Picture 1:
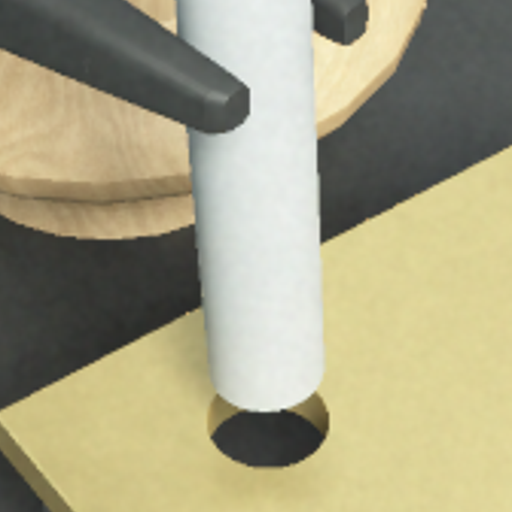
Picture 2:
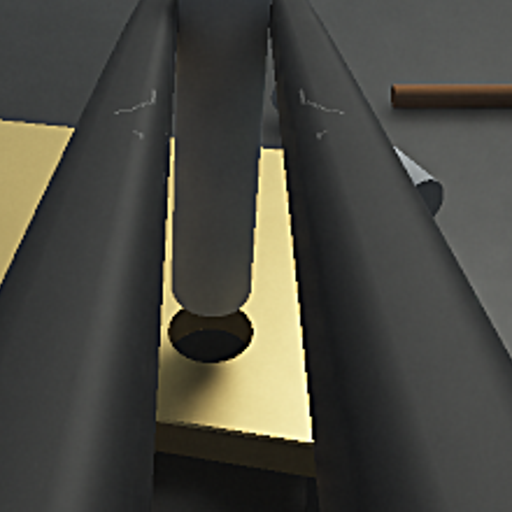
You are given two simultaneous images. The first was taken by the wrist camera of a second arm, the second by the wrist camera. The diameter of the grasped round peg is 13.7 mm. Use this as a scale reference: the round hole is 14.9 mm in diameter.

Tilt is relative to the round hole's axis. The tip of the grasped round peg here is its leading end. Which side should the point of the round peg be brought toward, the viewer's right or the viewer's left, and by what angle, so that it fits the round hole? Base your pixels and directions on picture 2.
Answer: The viewer's right, 2°
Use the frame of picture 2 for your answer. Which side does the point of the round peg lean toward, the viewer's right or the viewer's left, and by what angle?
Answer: The viewer's left, 2°
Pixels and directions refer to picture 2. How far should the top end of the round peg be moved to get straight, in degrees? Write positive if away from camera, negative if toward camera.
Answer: +3°
